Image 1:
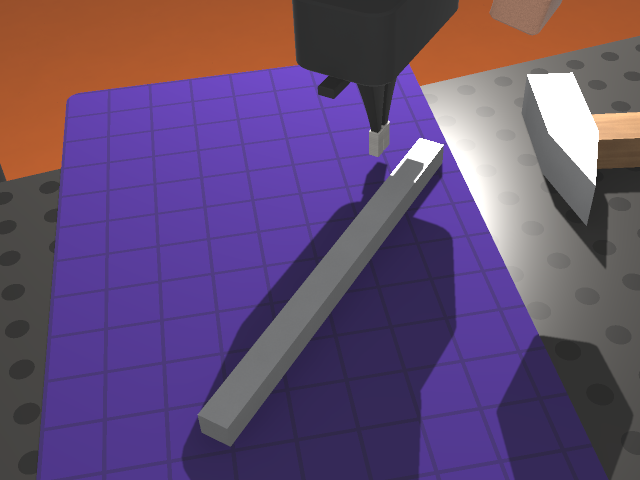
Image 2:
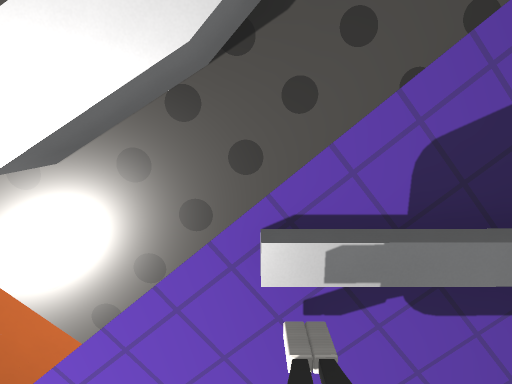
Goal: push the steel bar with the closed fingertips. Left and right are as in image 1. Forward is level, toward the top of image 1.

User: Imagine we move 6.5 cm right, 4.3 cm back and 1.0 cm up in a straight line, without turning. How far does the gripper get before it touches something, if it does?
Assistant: About 1.8 cm
